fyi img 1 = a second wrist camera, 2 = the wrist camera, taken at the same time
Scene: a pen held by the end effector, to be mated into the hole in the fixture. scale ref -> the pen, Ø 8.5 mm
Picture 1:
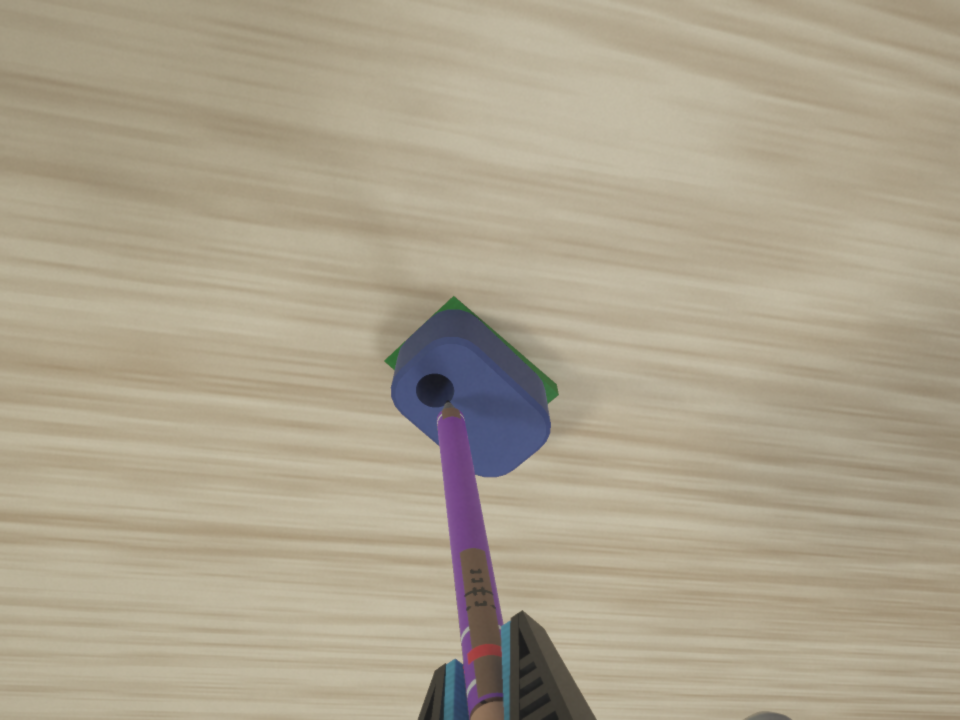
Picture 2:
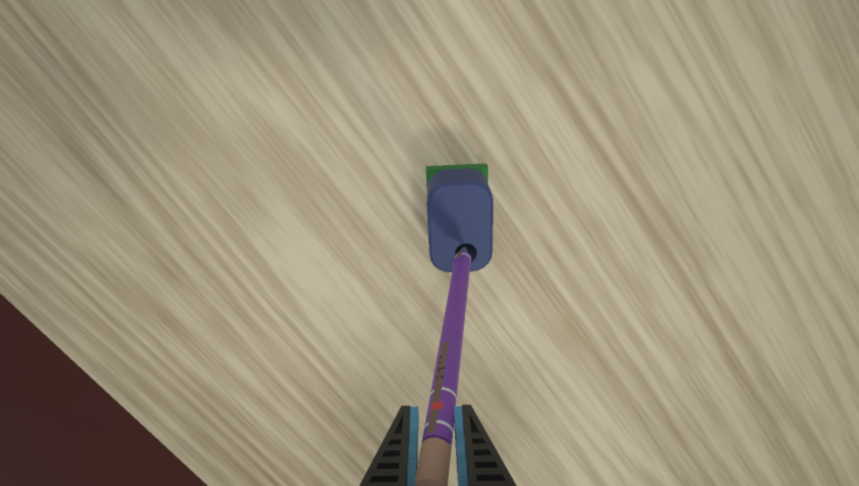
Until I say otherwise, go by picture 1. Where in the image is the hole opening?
[435, 390]

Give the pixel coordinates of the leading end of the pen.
[447, 401]

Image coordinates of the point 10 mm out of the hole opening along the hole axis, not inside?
[433, 405]

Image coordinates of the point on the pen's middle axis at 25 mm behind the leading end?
[452, 434]

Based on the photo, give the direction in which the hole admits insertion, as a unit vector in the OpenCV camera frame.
[0.00, -0.43, 0.91]

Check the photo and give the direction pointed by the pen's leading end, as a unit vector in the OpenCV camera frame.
[-0.10, -0.34, 0.93]

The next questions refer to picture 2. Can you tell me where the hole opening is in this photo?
[465, 253]

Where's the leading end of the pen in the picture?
[464, 246]

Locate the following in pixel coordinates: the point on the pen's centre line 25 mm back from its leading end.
[461, 267]

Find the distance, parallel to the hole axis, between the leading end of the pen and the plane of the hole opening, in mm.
1.5 mm

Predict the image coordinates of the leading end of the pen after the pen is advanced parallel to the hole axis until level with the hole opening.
[464, 245]

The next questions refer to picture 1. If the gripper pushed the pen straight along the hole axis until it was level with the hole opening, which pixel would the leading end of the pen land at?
[447, 399]

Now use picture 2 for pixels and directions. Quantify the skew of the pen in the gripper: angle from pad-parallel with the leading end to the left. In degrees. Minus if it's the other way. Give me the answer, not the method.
-7

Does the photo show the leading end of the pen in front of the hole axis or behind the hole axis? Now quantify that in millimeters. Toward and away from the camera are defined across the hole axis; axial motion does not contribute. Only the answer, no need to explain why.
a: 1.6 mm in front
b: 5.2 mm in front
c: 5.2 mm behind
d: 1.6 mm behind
b

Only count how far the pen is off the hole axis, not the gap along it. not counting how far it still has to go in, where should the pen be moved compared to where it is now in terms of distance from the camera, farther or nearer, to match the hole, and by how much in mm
farther, 5.2 mm

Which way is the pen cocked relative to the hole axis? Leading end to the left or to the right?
right

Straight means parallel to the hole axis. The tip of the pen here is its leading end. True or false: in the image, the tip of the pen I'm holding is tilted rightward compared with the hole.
True
